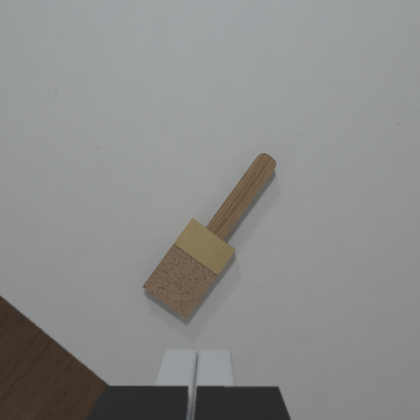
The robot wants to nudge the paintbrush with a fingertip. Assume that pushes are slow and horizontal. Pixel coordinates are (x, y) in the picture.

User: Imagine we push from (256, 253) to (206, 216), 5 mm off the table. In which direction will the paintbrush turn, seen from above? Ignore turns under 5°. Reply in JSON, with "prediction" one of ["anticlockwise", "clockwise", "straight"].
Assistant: {"prediction": "anticlockwise"}
